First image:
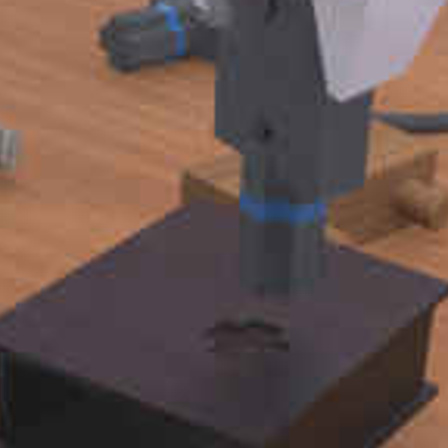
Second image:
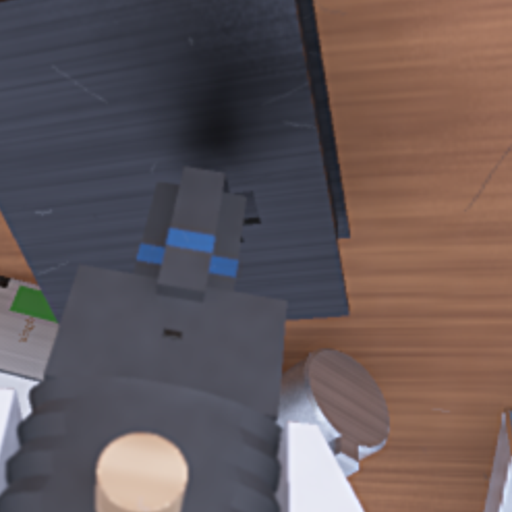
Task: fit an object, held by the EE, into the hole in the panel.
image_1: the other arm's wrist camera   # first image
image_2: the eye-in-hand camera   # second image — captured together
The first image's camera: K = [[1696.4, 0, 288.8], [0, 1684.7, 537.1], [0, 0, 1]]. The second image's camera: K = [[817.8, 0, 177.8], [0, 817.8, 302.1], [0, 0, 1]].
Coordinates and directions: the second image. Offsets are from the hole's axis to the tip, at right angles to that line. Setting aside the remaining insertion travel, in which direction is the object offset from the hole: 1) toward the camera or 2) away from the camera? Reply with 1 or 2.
1
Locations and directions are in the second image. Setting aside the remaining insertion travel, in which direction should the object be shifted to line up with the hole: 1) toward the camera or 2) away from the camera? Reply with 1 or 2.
2
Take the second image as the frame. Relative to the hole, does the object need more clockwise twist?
No.
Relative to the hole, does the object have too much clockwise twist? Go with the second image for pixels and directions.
Yes.
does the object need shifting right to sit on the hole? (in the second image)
yes
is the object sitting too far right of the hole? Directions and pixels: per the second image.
no
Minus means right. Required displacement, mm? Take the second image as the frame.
-3 mm
